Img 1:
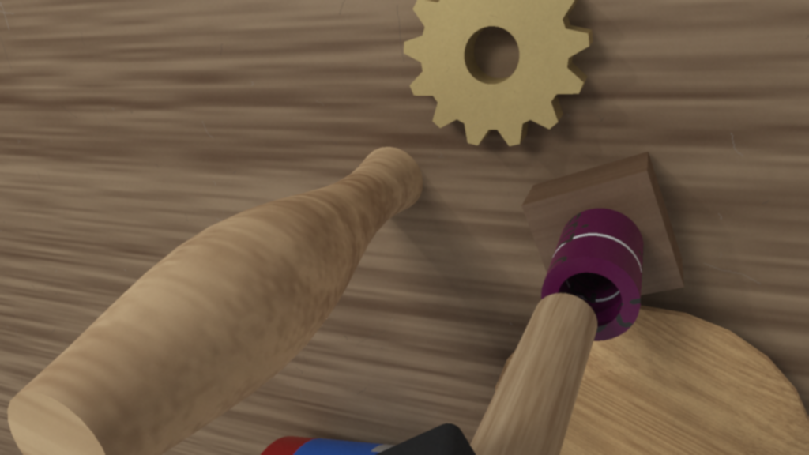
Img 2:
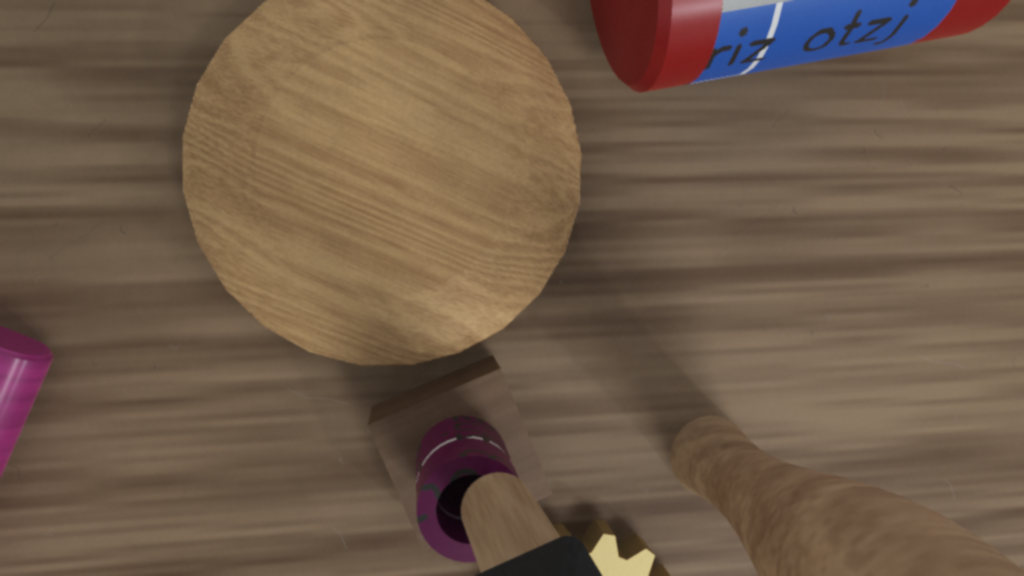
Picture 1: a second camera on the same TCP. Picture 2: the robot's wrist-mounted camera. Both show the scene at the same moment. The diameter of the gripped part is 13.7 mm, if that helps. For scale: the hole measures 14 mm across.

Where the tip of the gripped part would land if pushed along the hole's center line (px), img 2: (493, 496)
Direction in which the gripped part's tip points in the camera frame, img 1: [0.42, -0.39, 0.82]

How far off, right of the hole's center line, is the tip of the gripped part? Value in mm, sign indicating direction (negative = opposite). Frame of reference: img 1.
-4

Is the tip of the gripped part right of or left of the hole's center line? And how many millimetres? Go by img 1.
Left, 4 mm
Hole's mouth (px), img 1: (589, 300)
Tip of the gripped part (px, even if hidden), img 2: (495, 504)

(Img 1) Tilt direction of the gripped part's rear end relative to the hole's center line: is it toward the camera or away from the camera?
Away

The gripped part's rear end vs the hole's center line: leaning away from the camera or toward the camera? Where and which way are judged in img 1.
Away

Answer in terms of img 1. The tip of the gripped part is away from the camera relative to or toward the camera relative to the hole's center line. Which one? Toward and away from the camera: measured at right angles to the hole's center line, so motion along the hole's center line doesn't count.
Away

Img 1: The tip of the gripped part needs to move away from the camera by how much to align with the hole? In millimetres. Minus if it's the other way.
-3
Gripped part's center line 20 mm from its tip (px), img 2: (515, 546)
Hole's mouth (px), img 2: (471, 509)
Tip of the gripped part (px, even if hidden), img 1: (567, 316)
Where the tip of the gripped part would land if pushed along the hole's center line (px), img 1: (569, 306)
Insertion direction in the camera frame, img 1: [0.36, -0.37, 0.85]

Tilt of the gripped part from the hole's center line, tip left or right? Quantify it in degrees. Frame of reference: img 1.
Right, 3 deg
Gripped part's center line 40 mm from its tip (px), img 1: (520, 436)
